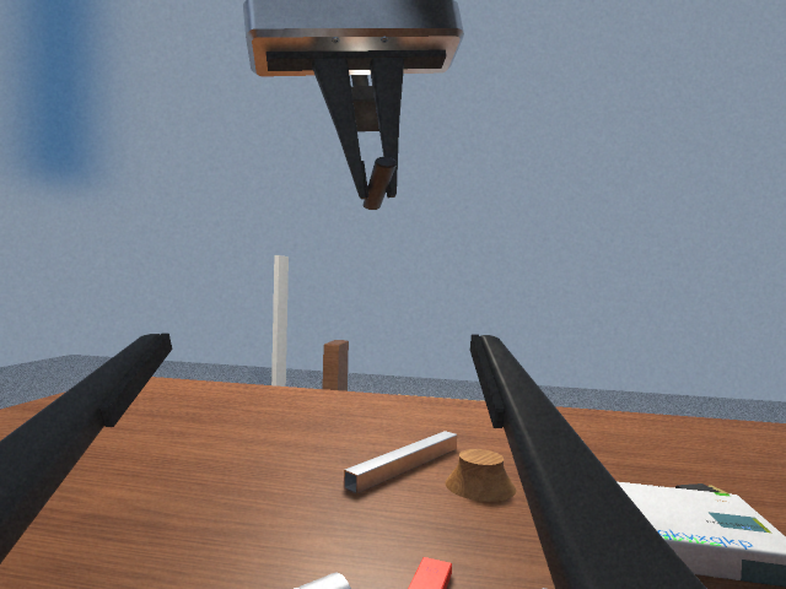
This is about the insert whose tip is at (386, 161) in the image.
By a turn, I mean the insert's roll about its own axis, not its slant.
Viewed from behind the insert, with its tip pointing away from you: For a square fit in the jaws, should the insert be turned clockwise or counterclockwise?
Clockwise
